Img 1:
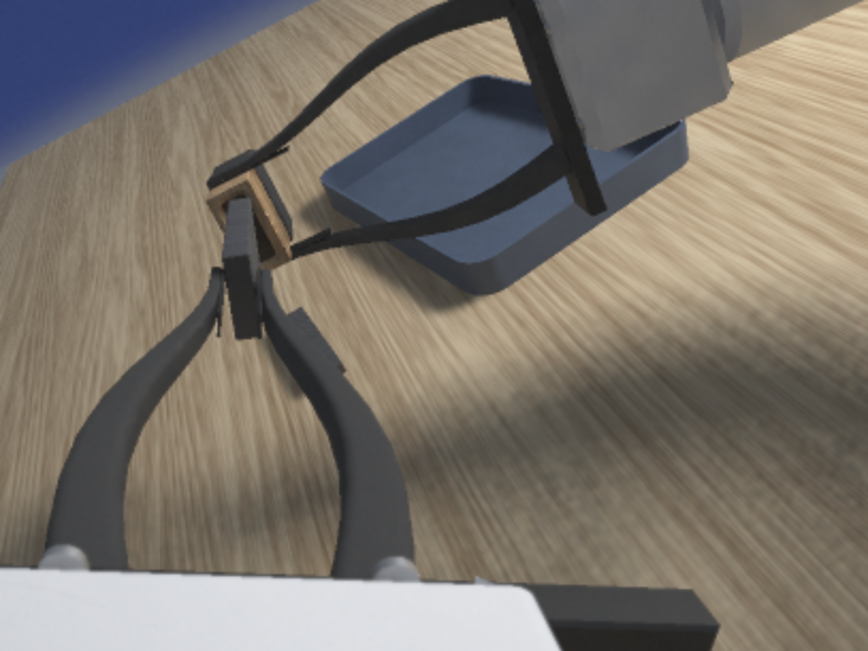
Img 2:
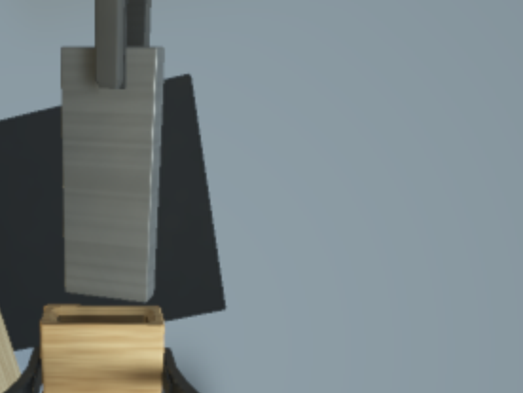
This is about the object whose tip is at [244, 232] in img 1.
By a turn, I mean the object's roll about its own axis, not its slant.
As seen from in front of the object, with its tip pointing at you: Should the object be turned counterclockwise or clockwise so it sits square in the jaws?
counterclockwise

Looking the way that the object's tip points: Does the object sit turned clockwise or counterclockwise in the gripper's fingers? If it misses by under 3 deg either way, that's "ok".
counterclockwise

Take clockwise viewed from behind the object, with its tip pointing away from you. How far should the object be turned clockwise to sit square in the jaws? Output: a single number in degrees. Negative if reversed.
10.7

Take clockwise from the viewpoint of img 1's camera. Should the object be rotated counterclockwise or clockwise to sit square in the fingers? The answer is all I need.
clockwise
